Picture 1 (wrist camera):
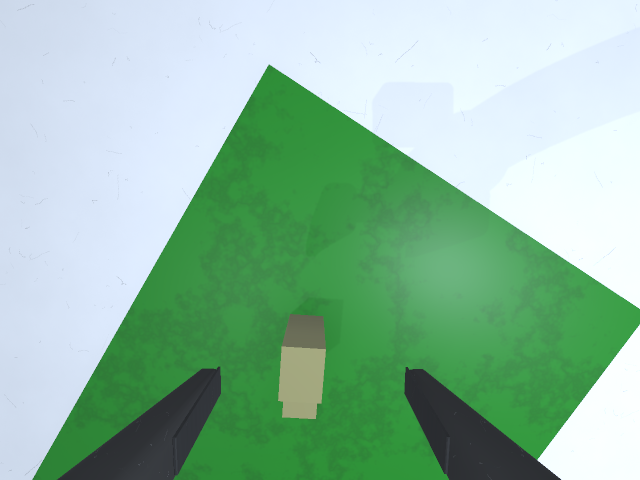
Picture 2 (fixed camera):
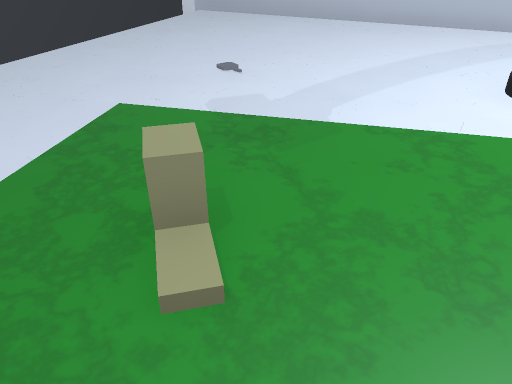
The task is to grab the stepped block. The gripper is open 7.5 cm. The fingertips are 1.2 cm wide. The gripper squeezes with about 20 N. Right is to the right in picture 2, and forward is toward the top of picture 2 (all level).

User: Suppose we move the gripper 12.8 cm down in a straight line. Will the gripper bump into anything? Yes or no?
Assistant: Yes
